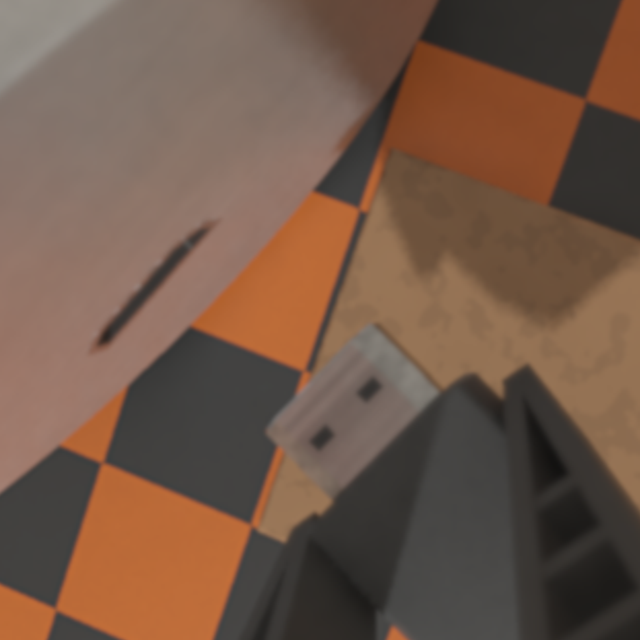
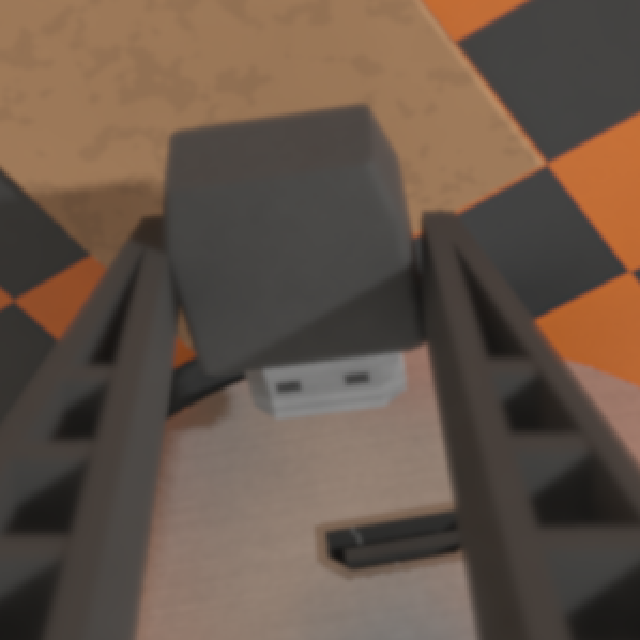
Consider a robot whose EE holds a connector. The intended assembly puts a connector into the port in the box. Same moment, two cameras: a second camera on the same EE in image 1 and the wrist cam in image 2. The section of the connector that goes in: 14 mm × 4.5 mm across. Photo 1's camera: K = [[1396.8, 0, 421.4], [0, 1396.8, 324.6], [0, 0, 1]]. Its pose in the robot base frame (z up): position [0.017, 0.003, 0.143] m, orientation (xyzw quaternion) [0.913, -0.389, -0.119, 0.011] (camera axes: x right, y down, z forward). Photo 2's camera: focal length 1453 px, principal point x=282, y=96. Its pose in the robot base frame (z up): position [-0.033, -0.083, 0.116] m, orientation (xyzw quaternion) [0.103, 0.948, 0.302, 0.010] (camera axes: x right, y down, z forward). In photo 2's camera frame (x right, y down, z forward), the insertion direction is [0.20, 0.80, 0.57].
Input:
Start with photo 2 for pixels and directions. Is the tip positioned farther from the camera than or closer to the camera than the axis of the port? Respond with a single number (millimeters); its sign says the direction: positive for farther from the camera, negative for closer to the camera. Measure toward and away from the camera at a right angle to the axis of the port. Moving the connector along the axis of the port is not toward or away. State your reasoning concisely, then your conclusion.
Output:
Photo 2: tip at x=330, y=395, port at x=401, y=540
Photo 1: tip at x=318, y=376, port at x=148, y=288
Let g be the gap along the axis, d the offset away from photo 2's camera, and s the offset to the right in photo 2
s ≈ -3.0 mm
In photo 2 it looks 13.8 mm out along the axis: 0.61 g + 0.79 d + 0.01 s = 13.8
In photo 1 it looks 16.2 mm out along the axis: 0.97 g + 0.2 d + 0.1 s = 16.2
Solving: g = 15.9 mm, d = 5.2 mm
Answer: 5.2

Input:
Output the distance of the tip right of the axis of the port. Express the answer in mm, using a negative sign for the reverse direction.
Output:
-3.0

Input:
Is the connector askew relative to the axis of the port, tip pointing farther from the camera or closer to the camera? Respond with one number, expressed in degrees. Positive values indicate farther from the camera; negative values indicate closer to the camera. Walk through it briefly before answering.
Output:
Tip at x=330, y=395
20 mm back along its center line: x=290, y=235
If it were straight, that would be at x=286, y=233
The difference has a component of 2.2 px closer to the camera
At about 7.72 px/mm, that's 2.2 / 7.72 = 0.3 mm
Its rear end leans asin(0.3 / 20) = 1° that way, so its tip points farther from the camera
Answer: 1

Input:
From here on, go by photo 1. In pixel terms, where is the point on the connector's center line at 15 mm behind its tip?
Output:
x=435, y=496

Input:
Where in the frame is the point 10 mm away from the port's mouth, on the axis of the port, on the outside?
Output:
x=228, y=367

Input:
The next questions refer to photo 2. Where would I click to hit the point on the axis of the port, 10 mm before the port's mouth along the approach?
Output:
x=384, y=472

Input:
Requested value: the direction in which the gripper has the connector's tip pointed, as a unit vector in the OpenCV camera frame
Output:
[0.19, 0.79, 0.58]

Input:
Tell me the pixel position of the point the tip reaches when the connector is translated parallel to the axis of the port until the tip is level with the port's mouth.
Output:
x=360, y=505

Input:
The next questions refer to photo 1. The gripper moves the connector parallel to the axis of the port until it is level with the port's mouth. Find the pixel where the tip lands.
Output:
x=194, y=255
